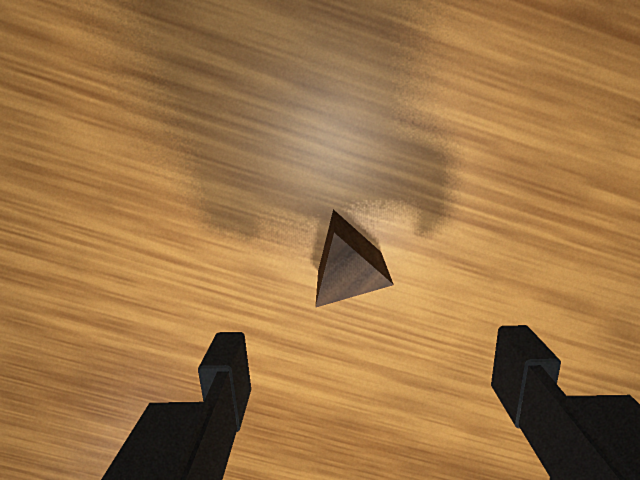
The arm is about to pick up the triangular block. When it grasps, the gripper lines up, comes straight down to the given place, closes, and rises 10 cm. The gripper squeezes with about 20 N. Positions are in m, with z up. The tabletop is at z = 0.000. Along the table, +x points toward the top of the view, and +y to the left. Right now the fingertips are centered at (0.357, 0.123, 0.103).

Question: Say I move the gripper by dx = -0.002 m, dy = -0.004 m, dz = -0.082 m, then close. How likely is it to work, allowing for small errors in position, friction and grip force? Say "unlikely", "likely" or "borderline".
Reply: likely

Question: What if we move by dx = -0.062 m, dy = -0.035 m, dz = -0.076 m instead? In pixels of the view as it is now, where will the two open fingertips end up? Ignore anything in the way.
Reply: (346, 369) and (482, 366)

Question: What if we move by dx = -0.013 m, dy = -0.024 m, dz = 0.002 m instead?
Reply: (326, 402) and (570, 398)

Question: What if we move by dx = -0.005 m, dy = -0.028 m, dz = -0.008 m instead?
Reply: (337, 361) and (568, 356)

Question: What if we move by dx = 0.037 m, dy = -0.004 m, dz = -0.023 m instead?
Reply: (266, 227) and (492, 219)

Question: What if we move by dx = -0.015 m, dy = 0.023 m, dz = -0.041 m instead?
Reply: (219, 330) and (393, 325)

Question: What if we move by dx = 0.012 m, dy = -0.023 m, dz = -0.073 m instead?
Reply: (324, 246) and (480, 241)

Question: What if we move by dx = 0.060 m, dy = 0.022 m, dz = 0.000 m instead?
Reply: (148, 168) and (440, 156)
